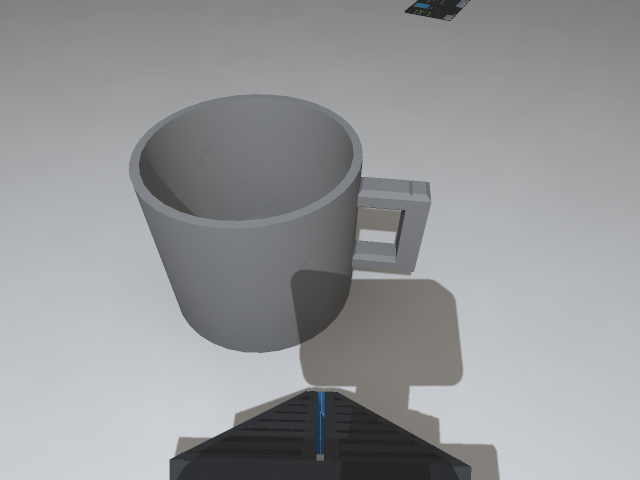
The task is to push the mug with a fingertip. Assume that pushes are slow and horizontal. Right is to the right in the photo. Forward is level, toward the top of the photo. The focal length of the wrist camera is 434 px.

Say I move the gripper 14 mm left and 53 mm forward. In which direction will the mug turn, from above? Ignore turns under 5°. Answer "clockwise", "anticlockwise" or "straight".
straight

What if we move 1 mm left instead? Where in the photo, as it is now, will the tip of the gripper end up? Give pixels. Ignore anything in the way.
(319, 410)

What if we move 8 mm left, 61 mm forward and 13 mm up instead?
(303, 266)

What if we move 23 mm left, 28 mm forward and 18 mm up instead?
(263, 320)
